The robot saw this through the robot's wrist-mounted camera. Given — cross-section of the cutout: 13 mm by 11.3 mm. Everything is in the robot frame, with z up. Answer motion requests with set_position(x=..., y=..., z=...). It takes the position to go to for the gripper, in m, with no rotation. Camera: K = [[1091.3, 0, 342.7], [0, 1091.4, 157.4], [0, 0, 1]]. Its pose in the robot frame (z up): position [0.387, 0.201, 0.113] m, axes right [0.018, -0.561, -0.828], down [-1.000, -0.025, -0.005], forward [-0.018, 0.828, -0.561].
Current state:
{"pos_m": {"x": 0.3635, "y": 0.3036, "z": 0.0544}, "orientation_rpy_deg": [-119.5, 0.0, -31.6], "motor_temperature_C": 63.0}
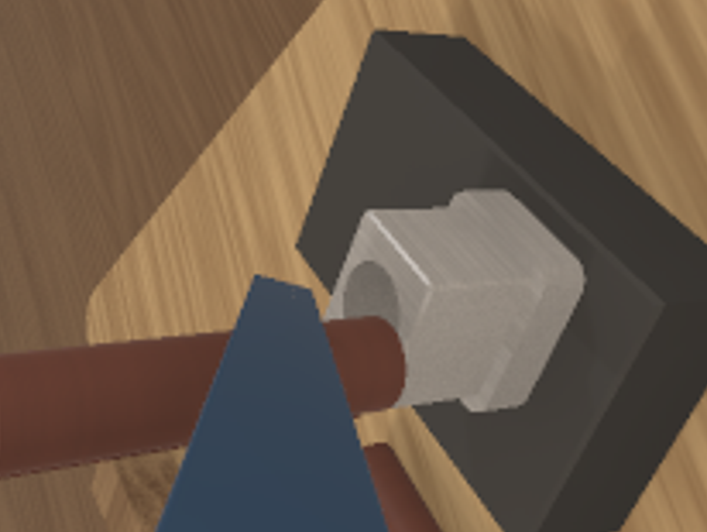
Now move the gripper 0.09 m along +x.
set_position(x=0.4535, y=0.3036, z=0.0544)
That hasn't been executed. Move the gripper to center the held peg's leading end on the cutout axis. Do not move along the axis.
set_position(x=0.3692, y=0.3054, z=0.0544)
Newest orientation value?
[-119.5, 0.0, -31.6]
